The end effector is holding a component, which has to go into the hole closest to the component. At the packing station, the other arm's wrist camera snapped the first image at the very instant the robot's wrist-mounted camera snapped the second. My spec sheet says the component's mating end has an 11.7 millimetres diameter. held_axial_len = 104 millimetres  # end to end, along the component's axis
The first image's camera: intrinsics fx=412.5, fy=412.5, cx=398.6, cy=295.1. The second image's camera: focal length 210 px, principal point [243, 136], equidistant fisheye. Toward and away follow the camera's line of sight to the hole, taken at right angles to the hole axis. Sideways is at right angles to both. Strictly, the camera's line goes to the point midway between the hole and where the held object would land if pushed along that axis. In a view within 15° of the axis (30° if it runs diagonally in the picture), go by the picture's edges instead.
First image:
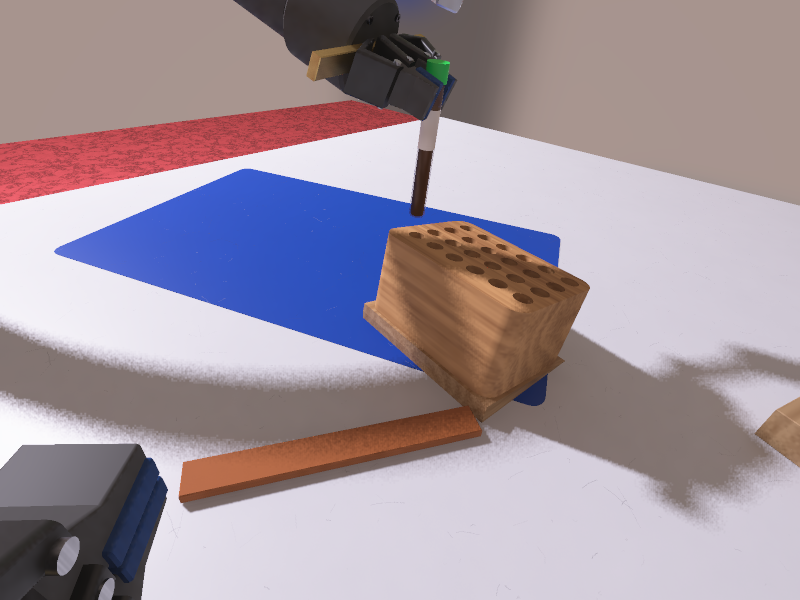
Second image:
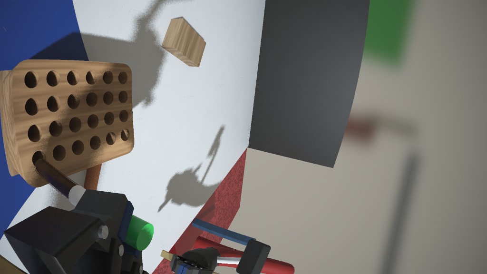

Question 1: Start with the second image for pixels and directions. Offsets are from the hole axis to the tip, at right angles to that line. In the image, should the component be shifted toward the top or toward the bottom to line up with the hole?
Toward the top
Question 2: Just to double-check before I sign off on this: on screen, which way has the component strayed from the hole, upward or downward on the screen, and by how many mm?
Downward, 4 mm
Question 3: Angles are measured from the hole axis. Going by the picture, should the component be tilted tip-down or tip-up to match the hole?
tip-down
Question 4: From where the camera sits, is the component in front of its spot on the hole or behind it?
in front
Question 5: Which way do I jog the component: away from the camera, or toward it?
away
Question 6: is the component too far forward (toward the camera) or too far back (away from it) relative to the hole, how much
too far forward, 2 mm
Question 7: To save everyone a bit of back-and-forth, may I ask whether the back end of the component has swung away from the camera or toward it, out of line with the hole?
Away
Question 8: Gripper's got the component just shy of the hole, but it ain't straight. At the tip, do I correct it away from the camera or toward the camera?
Away
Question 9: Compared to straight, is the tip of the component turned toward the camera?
Yes
